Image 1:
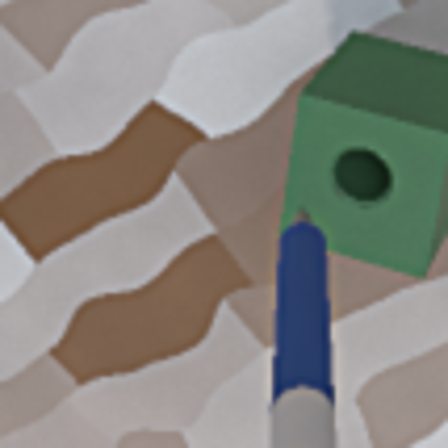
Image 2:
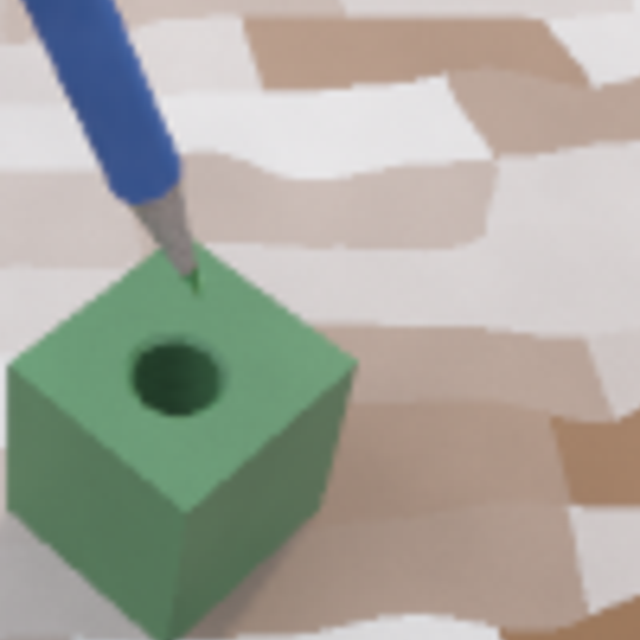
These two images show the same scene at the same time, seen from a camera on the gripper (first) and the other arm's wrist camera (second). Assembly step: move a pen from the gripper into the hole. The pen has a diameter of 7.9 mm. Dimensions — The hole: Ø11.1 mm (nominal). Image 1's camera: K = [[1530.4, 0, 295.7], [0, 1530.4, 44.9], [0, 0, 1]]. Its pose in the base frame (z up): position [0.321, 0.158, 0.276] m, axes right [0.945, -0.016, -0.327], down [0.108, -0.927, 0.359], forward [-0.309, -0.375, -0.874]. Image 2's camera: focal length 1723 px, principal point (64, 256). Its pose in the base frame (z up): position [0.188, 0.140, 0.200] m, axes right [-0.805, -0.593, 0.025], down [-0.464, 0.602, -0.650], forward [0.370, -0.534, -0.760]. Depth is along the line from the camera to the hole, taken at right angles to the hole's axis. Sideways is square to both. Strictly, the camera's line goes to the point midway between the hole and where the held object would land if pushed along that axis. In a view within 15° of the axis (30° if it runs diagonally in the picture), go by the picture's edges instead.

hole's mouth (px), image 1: (360, 177)
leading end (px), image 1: (302, 208)
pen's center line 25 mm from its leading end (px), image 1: (302, 259)
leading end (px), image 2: (198, 293)
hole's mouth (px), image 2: (176, 374)
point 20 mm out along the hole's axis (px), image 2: (190, 267)
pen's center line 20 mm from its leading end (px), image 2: (142, 167)
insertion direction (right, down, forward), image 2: [-0.02, 0.65, 0.76]
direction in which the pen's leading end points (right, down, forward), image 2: [0.34, 0.65, 0.68]
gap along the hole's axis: 22 mm
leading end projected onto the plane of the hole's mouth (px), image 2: (183, 412)
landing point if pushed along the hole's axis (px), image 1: (341, 154)

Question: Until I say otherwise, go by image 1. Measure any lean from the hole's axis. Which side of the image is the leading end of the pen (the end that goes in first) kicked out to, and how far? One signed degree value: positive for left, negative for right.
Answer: 11°

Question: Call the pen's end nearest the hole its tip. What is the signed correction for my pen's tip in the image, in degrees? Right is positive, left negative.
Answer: 11°

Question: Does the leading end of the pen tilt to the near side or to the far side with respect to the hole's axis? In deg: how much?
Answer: 18 degrees to the far side

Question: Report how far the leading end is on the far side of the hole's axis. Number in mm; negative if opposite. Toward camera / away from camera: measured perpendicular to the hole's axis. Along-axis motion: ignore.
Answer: -2

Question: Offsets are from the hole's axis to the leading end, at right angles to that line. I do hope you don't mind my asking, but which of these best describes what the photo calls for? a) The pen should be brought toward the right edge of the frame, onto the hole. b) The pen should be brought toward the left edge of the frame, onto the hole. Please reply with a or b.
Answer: a

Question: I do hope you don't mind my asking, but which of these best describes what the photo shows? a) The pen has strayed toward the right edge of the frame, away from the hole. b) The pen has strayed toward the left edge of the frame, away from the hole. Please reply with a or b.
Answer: b

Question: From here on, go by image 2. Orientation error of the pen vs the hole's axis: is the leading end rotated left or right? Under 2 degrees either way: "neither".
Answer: right

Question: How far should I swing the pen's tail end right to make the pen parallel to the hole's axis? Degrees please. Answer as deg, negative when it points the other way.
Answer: 21
